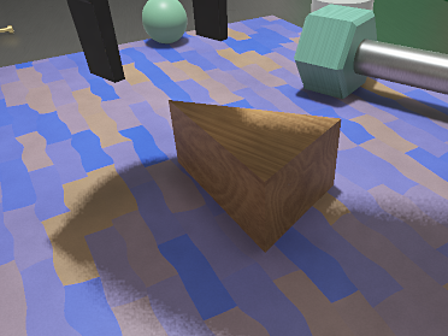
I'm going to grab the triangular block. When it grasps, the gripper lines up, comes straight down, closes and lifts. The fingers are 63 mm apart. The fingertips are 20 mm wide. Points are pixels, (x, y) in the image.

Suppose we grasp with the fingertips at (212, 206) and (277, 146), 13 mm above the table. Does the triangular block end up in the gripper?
Yes.
